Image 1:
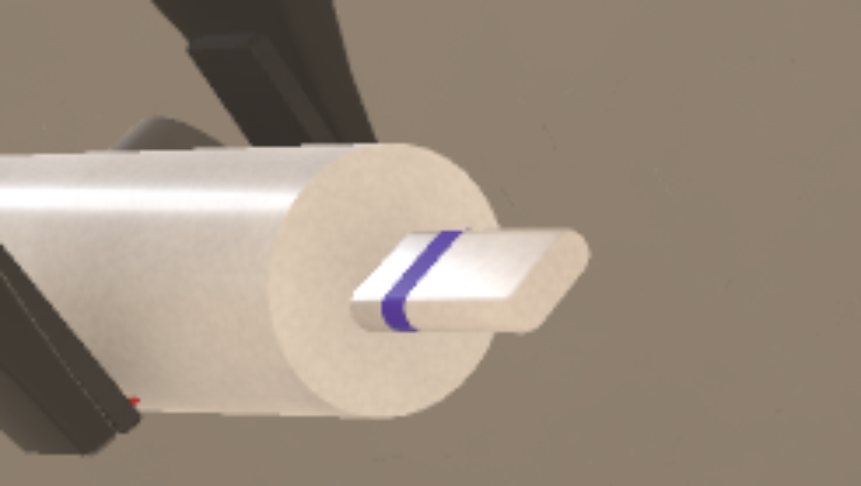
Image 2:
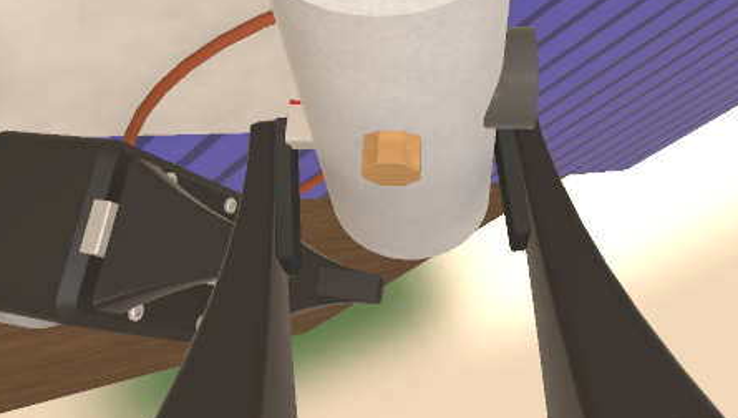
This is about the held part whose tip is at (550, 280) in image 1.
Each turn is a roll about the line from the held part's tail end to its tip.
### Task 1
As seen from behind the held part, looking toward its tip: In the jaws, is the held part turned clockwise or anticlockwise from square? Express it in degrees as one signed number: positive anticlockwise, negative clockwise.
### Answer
-8

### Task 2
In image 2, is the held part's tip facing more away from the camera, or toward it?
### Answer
away

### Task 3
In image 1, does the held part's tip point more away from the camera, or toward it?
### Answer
toward
